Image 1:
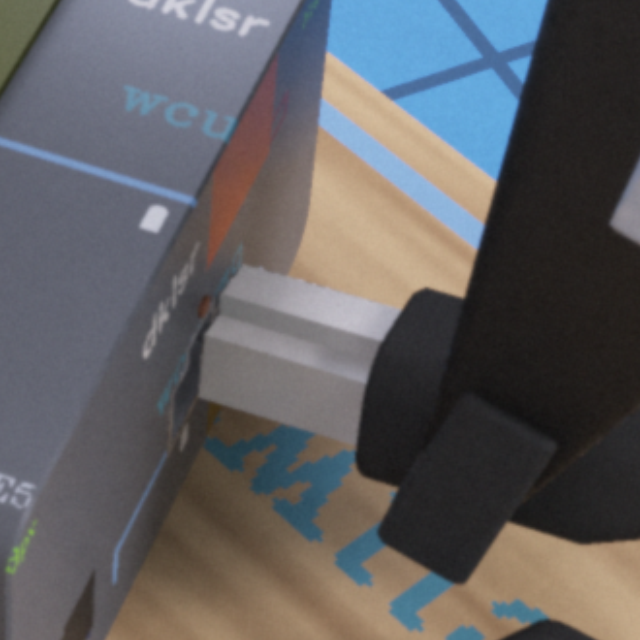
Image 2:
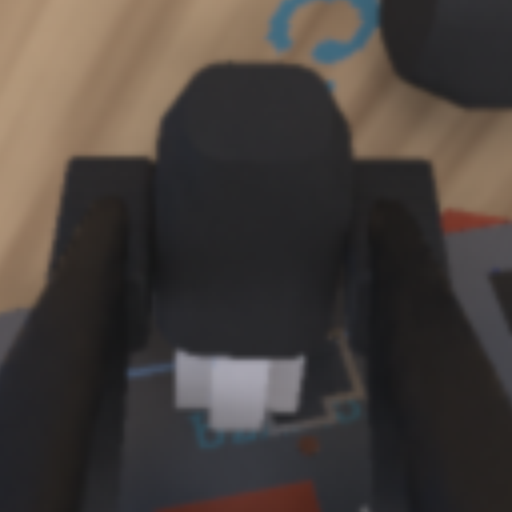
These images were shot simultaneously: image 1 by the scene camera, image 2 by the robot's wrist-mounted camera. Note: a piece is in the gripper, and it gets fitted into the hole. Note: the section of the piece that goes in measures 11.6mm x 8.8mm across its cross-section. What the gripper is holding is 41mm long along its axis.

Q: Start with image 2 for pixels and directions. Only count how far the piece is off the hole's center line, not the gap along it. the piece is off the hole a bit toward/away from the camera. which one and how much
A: toward, 1.3 mm
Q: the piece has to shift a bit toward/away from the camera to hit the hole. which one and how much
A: away, 1.3 mm
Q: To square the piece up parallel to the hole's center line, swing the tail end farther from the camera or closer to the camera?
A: farther
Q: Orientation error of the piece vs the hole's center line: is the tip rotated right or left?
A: left
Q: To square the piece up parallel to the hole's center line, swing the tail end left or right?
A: left
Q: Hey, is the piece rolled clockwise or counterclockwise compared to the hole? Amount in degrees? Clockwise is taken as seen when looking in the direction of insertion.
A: clockwise, 13°
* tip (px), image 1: (224, 330)
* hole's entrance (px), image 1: (197, 371)
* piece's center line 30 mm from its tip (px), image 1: (557, 430)
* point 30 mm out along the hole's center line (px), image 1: (533, 480)
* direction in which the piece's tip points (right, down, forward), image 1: [-0.91, -0.28, 0.30]
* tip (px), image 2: (236, 381)
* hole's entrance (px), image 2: (287, 374)
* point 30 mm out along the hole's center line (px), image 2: (296, 173)
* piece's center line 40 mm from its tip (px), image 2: (258, 117)
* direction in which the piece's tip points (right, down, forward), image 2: [-0.03, 0.58, 0.81]
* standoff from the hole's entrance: 0.6 mm
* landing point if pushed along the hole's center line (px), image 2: (236, 384)
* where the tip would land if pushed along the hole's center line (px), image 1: (218, 328)
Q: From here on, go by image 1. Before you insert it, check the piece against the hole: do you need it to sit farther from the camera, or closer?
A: Closer
